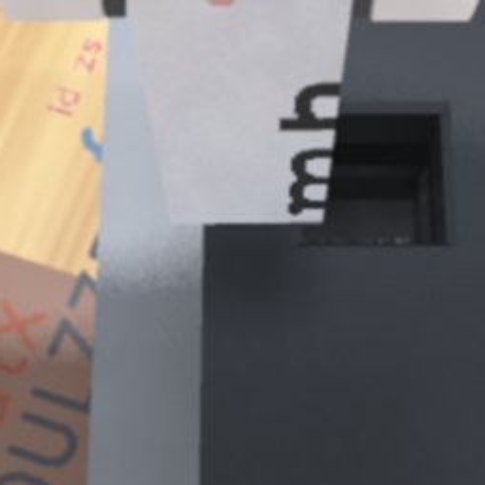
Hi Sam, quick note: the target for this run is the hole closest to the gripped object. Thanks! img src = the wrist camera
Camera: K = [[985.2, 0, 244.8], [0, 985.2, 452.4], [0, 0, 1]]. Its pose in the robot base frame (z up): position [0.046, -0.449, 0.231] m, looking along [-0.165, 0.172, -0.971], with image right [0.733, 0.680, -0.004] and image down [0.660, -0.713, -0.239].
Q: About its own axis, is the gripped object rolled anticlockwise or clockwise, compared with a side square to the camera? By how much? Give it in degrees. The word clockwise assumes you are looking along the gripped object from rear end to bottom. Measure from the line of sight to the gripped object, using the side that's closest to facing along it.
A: Clockwise, 1°
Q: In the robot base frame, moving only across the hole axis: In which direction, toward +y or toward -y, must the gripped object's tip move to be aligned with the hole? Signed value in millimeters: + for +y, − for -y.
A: 14.2
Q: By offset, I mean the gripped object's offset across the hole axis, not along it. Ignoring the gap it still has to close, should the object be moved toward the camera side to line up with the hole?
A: No
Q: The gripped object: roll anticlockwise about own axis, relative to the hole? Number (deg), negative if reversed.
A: 1
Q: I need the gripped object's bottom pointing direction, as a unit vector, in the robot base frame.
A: [-0.01, 0.03, -1.00]
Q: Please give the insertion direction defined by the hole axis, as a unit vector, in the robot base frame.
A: [0.00, 0.00, -1.00]
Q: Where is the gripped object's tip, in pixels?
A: [245, 154]
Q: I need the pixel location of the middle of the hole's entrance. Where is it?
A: [373, 172]
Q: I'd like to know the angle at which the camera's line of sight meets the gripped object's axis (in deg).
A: 29°
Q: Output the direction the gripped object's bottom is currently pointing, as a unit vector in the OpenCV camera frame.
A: [0.02, 0.21, 0.98]
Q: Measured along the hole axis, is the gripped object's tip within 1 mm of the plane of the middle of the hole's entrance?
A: No
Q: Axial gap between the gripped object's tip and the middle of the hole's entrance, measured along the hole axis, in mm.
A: 12.9 mm
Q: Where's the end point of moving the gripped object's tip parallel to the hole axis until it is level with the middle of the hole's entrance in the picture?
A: [246, 212]
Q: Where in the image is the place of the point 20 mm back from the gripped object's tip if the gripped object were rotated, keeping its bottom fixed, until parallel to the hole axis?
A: [245, 31]
